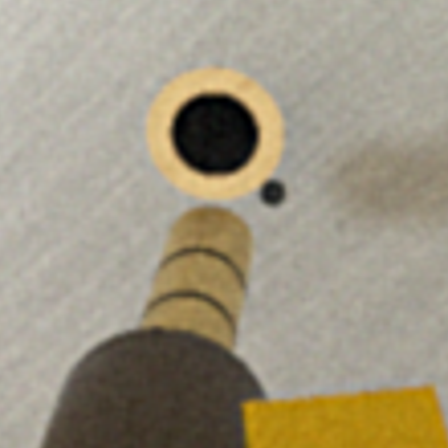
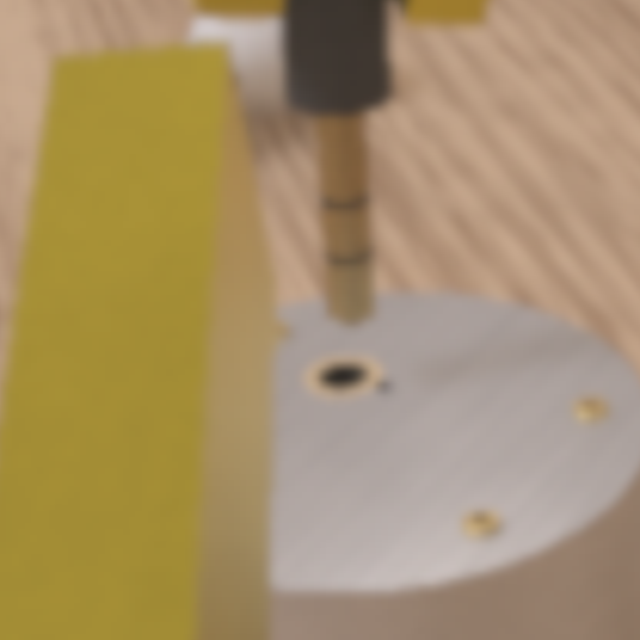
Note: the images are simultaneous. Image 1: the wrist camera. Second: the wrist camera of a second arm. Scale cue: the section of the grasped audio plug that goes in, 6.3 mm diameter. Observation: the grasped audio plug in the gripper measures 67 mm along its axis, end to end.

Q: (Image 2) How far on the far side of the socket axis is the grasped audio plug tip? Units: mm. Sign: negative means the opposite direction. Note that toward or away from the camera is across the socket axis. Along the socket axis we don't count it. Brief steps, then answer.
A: Image 2: tip at (352, 317), socket at (343, 376)
Image 1: tip at (211, 242), socket at (214, 134)
Let g be the gap along the axis, d the offset away from image 2's camera, and s the offset to the right in image 2
s ≈ 1.8 mm
In image 2 it looks 7.2 mm out along the axis: 0.86 g + 0.5 d = 7.2
In image 1 it looks 7.2 mm out along the axis: 0.35 g - 0.92 d - 0.16 s = 7.2
Solving: g = 10.7 mm, d = -4.1 mm
So: -4.1
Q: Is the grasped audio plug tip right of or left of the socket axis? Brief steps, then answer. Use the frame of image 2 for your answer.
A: Tip at (352, 317), socket at (343, 376)
Gap along the axis ≈ 10.7 mm
Pushed straight in, it lands at (359, 390)
Its miss has a component of 14.1 px right
Scale that way ≈ 7.78 px/mm
Offset = 14.1 / 7.78 = 1.8 mm
So: right
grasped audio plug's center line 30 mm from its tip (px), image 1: (163, 427)
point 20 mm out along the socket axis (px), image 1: (177, 234)
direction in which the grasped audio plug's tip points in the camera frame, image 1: [0.15, -0.45, 0.88]
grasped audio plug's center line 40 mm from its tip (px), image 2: (334, 17)
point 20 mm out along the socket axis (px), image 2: (330, 238)
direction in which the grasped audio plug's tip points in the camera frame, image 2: [0.03, 0.94, 0.35]
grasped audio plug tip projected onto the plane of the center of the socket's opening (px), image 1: (229, 188)
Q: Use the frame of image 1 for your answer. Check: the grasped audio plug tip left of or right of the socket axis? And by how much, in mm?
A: right, 2.4 mm
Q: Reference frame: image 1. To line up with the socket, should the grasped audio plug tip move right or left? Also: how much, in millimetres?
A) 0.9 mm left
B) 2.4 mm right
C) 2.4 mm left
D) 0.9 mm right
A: C
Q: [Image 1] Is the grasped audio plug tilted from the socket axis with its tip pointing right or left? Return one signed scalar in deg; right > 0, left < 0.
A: -2
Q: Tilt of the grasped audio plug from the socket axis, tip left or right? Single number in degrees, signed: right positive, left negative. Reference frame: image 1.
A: -2
